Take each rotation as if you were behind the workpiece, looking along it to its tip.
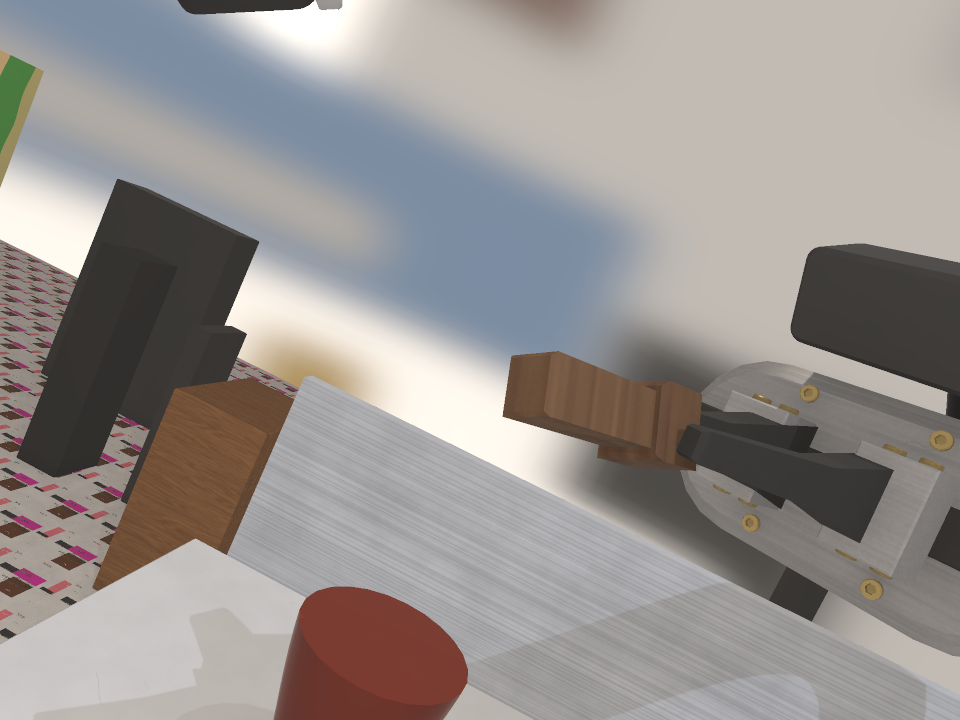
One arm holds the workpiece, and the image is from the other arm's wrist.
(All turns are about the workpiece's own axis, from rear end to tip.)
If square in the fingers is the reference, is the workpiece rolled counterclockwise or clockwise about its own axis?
clockwise
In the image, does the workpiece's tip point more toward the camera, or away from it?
toward
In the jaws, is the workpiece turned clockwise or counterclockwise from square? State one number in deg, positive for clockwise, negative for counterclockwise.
21
